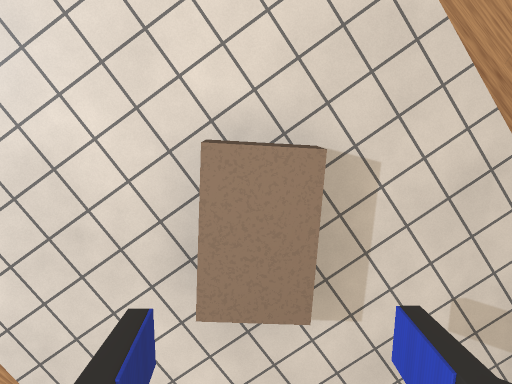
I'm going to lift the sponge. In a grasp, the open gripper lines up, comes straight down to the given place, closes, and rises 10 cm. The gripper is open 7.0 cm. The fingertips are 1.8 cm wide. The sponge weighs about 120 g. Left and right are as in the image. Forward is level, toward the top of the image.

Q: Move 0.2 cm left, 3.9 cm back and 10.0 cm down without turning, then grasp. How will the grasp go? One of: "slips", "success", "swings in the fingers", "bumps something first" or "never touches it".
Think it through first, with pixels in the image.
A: Open fingertips: (195, 298) and (316, 297)
Their height above the table: 0.6 cm
Way in: clear.
The fingers overlap it by 2.0 cm from their tips.
Width at the pads: 6.0 cm
Once gripped, the pads press on it head-on.
Weight: about 120 g
Center of mass: (257, 231), 4.3 cm horizontally from the middle of where it's gripped
The pads can hold that.
Answer: success
